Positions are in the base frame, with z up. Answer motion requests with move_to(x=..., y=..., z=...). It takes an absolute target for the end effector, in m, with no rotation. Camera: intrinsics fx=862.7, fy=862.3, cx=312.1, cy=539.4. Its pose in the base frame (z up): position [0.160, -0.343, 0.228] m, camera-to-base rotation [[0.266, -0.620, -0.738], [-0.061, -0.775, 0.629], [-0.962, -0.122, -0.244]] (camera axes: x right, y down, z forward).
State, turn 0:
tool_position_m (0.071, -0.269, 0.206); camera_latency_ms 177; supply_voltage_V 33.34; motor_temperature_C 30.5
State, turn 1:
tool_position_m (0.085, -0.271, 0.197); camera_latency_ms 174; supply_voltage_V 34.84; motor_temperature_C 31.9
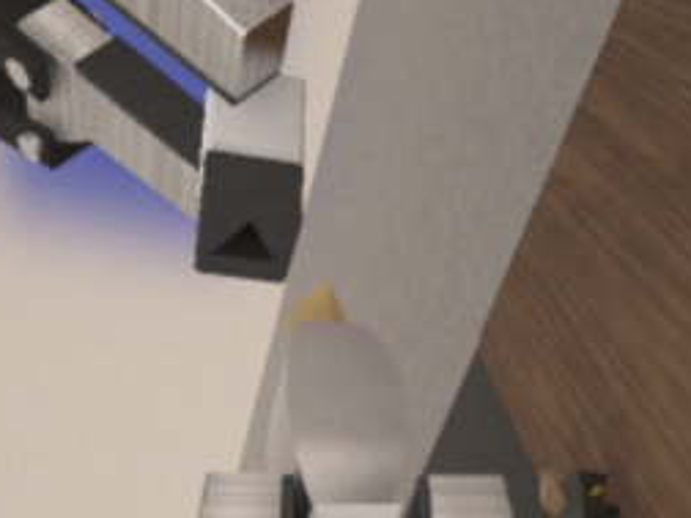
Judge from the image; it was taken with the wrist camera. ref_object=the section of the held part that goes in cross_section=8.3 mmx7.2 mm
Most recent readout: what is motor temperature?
31.9 C
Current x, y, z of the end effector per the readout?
(0.085, -0.271, 0.197)
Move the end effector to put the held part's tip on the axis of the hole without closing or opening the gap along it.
move_to(x=0.092, y=-0.274, z=0.209)
